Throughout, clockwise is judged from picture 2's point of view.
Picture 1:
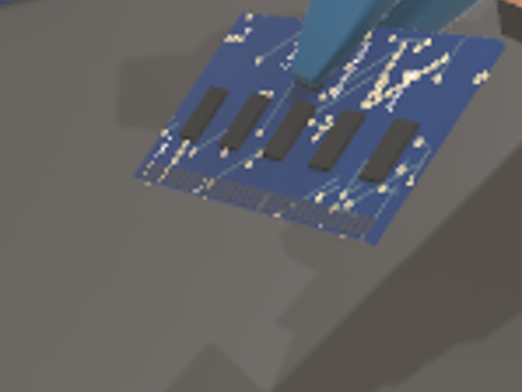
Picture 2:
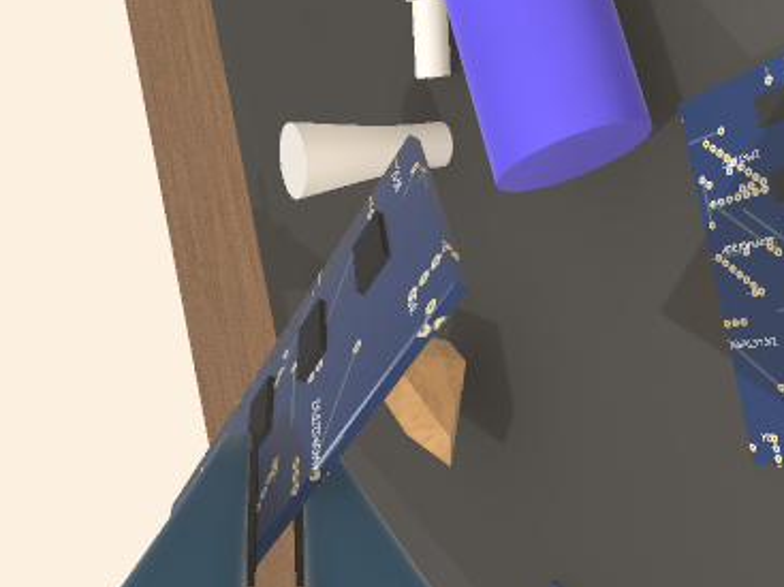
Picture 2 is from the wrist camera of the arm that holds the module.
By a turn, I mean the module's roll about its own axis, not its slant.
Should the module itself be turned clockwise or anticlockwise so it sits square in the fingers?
Anticlockwise

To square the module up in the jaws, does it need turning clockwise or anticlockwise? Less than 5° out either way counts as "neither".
Anticlockwise

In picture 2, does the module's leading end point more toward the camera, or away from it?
Away
